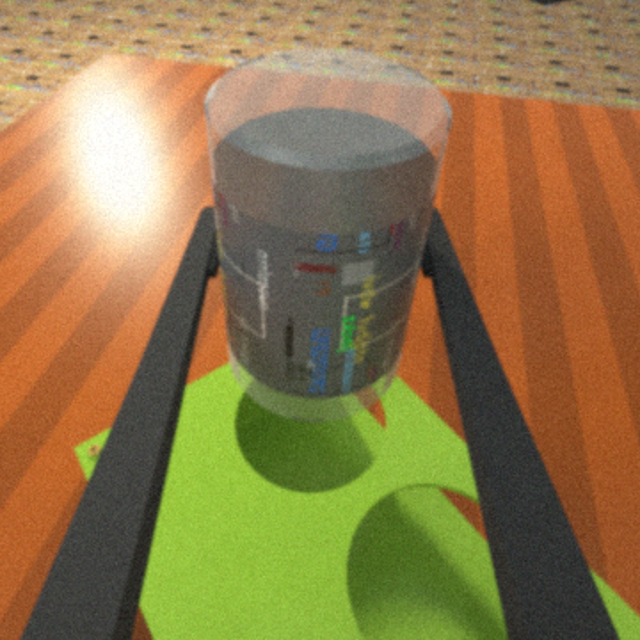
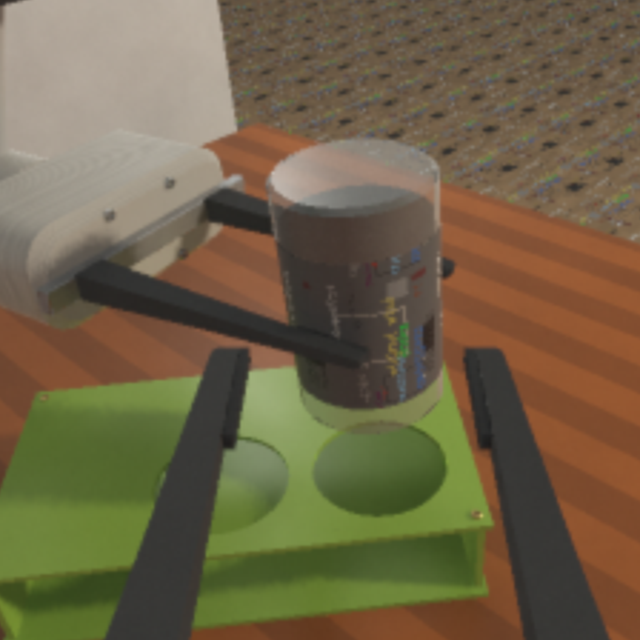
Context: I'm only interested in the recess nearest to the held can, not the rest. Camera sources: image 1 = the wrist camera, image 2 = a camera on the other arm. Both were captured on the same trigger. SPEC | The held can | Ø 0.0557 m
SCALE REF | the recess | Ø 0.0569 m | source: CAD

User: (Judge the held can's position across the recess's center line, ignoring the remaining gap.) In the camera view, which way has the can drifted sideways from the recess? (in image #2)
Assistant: To the left
